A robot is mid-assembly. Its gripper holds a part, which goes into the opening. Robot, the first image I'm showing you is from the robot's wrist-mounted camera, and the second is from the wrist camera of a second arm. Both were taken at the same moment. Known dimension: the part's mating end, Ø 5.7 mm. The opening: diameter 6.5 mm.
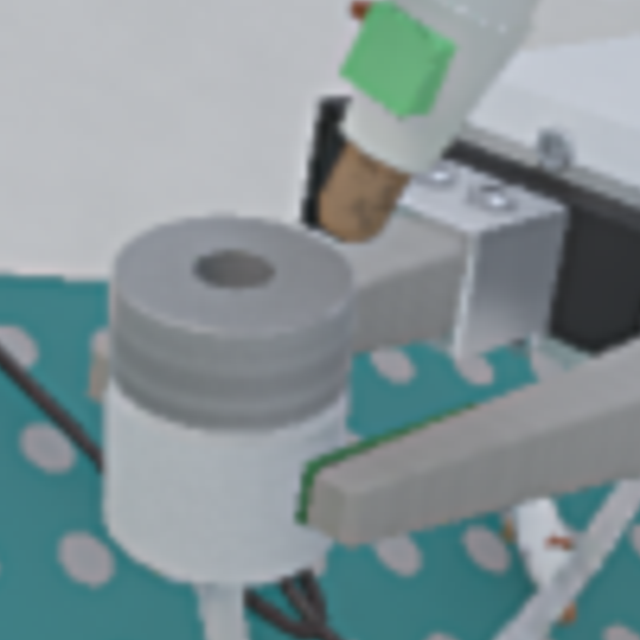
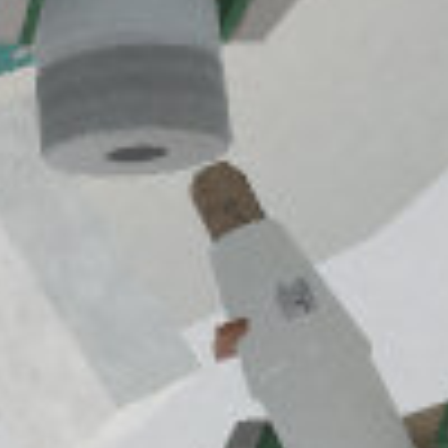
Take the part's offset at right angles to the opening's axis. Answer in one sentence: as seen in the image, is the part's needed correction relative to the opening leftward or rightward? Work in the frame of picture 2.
Its needed correction is leftward.
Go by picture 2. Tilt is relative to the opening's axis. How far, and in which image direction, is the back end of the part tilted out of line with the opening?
18° to the right
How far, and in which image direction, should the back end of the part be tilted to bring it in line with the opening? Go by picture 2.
18° to the left
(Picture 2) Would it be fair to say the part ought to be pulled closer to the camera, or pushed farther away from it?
pushed
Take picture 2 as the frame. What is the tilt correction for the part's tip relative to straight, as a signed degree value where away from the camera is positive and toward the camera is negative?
-13°
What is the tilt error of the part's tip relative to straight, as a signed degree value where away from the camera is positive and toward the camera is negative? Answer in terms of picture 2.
+13°
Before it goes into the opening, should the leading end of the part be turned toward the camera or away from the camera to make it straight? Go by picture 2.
toward
